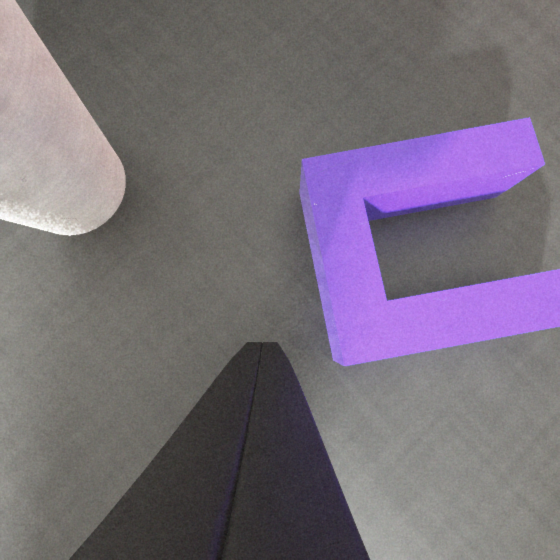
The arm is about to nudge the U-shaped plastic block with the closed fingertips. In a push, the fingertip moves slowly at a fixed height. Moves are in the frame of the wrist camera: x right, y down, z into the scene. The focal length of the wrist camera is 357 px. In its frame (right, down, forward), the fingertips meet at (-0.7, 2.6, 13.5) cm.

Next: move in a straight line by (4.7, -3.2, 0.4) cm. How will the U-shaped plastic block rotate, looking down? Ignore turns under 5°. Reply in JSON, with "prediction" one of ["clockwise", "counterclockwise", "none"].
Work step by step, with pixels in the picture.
The push goes from (262, 348) to (383, 264).
In the picture, it goes mostly right.
The center of mass is at (410, 249). Projected to the push's height, it's at (419, 242).
The push's line passes through the center of mass.
Pushing right, through the center of mass, slides it with almost no turn.
Answer: {"prediction": "none"}

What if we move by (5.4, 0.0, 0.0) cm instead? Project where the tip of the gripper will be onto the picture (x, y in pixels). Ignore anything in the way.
(405, 348)
